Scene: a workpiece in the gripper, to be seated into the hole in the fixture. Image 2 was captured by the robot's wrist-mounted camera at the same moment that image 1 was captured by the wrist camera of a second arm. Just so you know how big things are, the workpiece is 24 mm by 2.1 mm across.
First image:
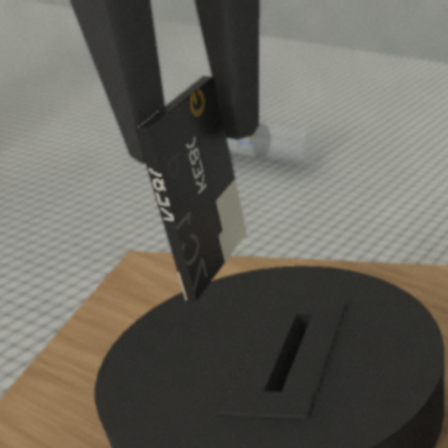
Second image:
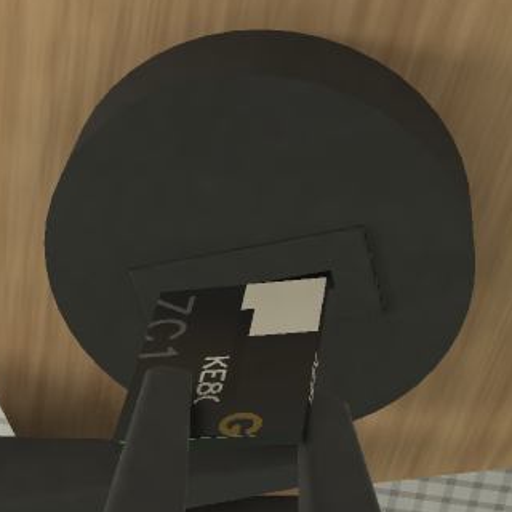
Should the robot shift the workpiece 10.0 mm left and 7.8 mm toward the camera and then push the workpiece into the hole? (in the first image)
No. That move goes the wrong way. Turn the workpiece 4 degrees counterclockwise, as seen from its rear end. Shift the workpiece 10.0 mm right and 7.8 mm toward the camera. Then guide it straight in.
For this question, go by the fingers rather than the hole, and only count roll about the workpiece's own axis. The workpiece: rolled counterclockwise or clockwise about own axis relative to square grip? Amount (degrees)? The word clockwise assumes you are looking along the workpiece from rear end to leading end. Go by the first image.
Counterclockwise, 23 degrees
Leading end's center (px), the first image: (218, 265)
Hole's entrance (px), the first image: (289, 350)
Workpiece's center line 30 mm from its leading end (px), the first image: (180, 112)
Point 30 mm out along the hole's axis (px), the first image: (266, 217)
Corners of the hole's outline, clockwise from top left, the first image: (296, 314), (312, 314), (281, 392), (263, 391)
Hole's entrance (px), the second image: (255, 292)
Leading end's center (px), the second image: (243, 290)
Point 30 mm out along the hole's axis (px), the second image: (234, 415)
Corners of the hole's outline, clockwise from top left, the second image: (177, 297), (330, 270), (336, 288), (184, 314)
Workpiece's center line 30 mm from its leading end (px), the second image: (209, 431)
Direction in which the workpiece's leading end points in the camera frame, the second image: [0.19, -0.63, 0.75]
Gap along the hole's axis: 17.4 mm
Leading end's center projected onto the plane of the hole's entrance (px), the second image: (255, 225)
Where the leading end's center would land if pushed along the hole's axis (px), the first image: (235, 337)
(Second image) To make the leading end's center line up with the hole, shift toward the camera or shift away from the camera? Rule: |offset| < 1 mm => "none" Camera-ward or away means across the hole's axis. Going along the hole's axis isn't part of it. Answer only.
Away
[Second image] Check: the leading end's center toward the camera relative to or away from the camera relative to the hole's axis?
Toward
